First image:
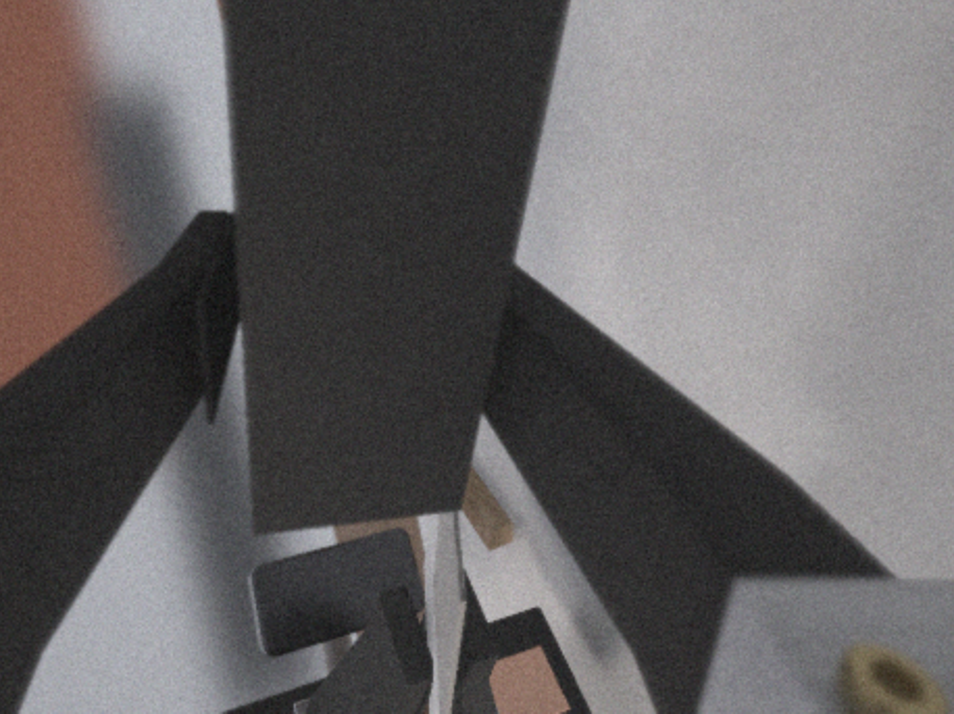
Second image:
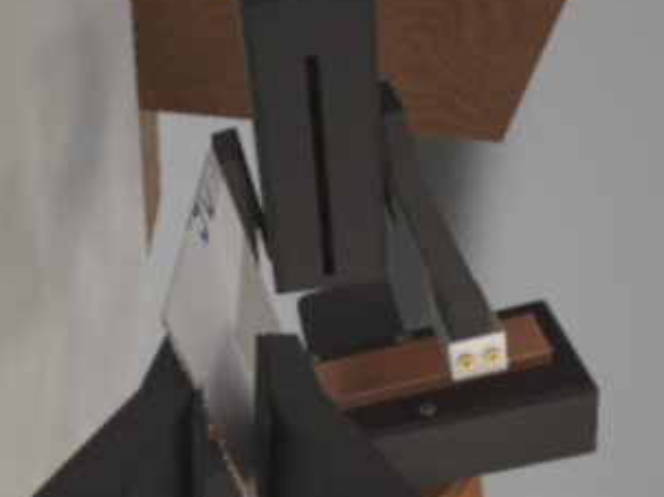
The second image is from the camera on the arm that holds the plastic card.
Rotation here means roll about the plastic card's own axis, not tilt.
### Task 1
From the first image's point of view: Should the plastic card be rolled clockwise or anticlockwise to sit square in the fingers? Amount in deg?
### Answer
21° anticlockwise
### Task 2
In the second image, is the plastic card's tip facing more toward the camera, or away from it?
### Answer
away
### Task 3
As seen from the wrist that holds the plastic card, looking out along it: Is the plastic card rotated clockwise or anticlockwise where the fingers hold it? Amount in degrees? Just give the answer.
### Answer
21° anticlockwise
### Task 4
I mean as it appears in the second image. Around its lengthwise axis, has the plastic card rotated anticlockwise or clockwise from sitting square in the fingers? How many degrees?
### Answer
21° anticlockwise
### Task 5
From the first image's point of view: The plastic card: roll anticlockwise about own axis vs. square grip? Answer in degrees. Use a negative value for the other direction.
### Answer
-21
